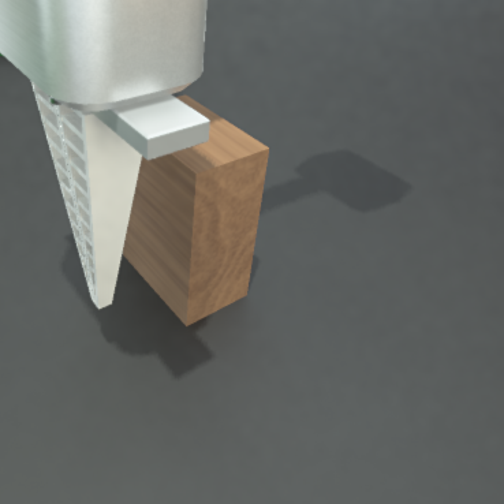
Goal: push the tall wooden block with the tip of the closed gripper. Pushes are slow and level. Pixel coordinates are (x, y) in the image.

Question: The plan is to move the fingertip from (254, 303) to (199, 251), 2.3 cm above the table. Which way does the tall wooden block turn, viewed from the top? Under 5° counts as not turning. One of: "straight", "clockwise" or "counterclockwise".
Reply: straight
